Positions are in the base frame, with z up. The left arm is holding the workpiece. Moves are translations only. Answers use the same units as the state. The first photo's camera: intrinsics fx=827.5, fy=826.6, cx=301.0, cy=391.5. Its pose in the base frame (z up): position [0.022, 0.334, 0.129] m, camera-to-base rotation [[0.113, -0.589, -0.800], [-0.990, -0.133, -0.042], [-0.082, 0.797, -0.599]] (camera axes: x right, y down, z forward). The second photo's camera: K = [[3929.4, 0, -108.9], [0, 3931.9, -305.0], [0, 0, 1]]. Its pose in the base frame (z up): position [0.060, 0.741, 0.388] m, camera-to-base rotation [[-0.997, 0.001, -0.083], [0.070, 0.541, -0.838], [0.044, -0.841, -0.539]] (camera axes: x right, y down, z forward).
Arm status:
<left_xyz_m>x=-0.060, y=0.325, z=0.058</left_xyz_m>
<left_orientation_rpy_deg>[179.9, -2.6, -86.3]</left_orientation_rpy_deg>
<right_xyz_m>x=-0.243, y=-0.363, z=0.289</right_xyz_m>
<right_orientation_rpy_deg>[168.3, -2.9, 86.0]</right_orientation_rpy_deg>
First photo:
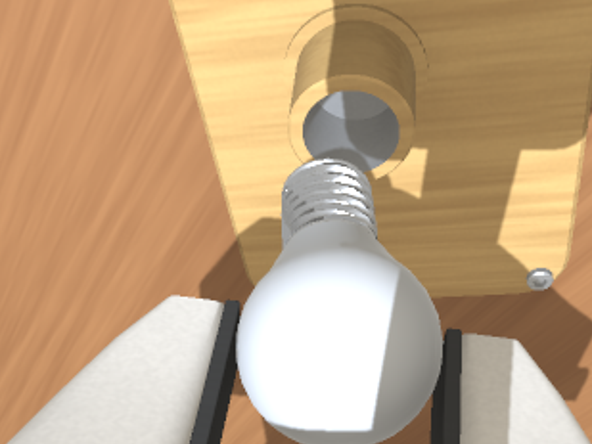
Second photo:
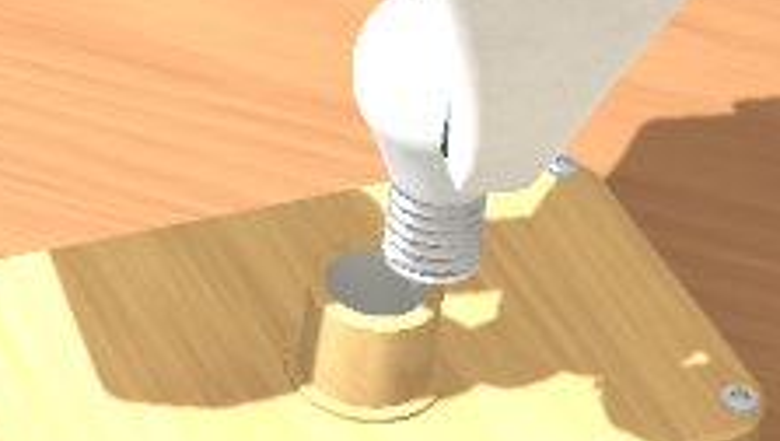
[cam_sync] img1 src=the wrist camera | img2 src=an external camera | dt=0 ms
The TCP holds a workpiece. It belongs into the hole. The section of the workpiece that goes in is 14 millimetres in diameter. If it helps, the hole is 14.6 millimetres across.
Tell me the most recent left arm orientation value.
[179.9, -2.6, -86.3]

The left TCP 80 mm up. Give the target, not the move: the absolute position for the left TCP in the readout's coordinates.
x=-0.060, y=0.325, z=0.138

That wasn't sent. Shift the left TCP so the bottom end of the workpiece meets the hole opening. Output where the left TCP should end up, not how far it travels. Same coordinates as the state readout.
x=-0.054, y=0.323, z=0.052
